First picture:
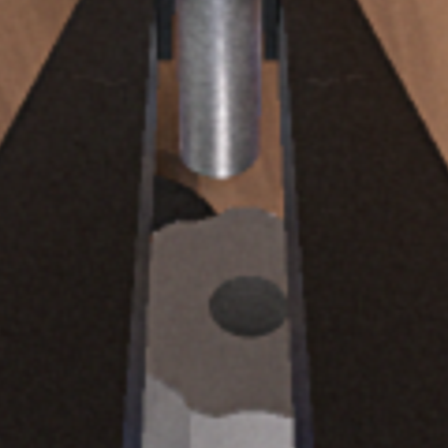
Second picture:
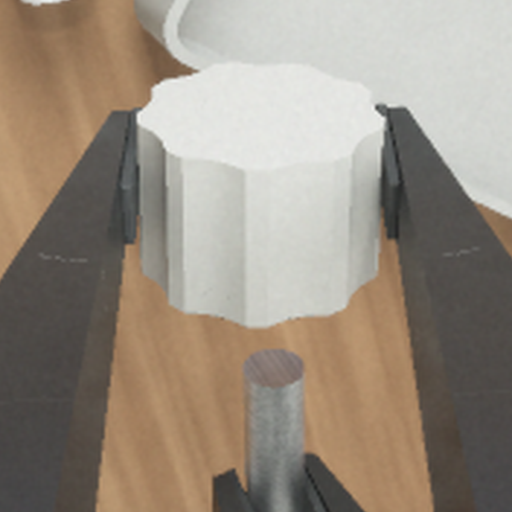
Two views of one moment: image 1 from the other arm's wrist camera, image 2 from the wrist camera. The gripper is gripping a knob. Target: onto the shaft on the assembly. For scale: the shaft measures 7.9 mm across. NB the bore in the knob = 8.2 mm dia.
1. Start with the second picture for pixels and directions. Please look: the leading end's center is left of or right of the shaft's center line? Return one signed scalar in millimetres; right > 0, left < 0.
-2
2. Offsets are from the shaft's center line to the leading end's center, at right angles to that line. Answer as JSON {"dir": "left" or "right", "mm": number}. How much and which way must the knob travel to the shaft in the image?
{"dir": "right", "mm": 2}
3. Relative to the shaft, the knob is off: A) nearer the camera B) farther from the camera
A
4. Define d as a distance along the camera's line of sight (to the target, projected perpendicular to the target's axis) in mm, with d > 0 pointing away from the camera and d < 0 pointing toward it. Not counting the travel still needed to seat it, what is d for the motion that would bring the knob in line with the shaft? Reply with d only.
4
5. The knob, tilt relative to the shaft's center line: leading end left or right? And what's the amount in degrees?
left, 1°
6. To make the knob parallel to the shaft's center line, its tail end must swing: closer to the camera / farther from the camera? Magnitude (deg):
closer, 3°
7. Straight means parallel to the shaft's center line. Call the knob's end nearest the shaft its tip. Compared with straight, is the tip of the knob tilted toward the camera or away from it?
The tip is tilted 3° toward the camera.
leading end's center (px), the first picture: (248, 306)
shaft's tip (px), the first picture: (220, 149)
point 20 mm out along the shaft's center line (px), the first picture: (221, 291)
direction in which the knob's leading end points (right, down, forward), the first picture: [0.02, -0.81, -0.59]
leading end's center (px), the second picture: (259, 261)
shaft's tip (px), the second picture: (273, 367)
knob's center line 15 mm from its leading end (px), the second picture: (260, 148)
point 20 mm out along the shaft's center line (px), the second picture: (272, 234)
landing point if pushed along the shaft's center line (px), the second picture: (261, 387)
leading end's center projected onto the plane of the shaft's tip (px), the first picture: (249, 170)
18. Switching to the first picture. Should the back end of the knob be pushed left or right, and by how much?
Right, 2°
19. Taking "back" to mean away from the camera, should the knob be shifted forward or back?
back
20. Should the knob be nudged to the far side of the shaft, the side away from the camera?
Yes
